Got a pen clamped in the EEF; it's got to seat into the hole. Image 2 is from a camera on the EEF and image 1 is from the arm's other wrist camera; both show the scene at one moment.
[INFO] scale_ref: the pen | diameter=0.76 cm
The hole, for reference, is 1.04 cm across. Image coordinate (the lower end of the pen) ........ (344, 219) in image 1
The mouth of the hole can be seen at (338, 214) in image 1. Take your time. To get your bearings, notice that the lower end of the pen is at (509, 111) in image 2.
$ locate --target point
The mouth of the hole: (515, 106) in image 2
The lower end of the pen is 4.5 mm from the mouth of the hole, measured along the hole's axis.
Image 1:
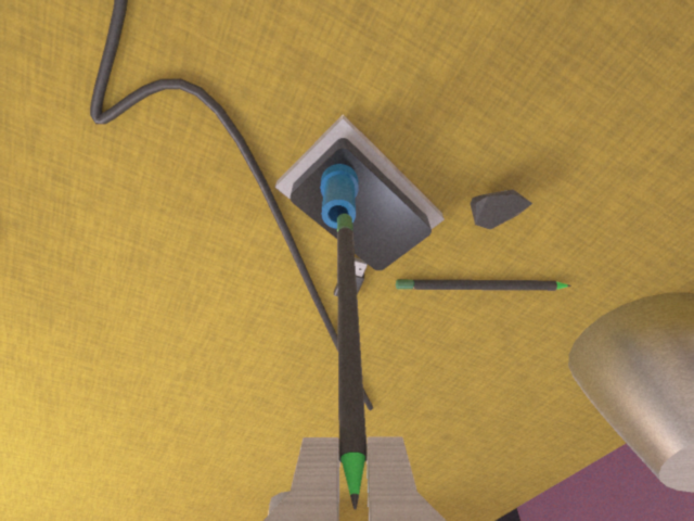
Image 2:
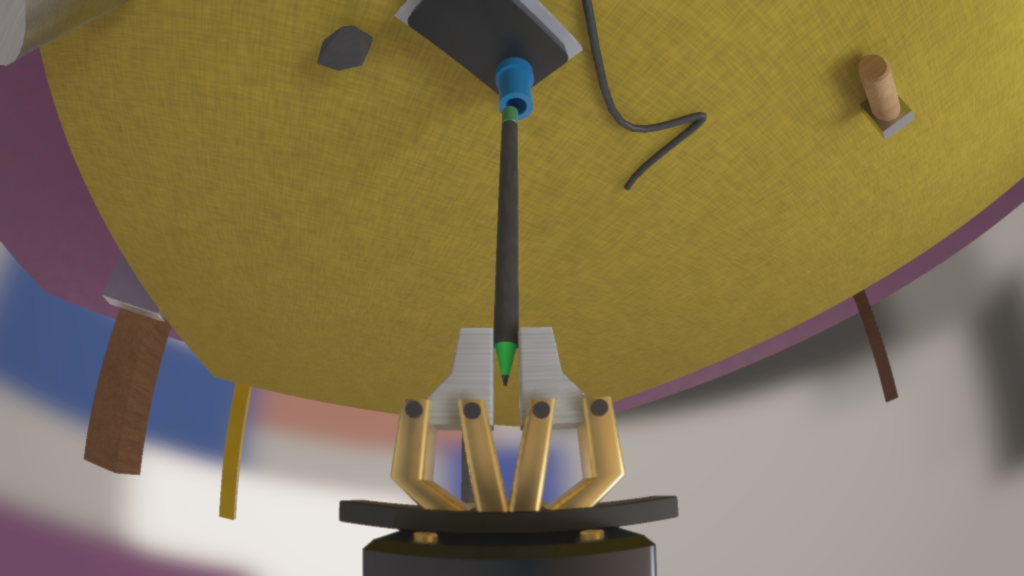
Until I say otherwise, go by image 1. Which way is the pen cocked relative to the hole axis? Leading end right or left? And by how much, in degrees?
1° left
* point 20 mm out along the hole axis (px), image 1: (337, 236)
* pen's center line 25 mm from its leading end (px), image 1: (345, 249)
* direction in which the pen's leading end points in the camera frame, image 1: [-0.02, -0.60, 0.80]
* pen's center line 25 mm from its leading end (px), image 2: (509, 141)
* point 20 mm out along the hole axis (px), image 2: (517, 129)
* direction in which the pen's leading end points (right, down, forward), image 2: [0.01, -0.86, 0.50]
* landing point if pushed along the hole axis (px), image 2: (509, 106)
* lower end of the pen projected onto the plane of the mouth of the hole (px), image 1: (344, 214)
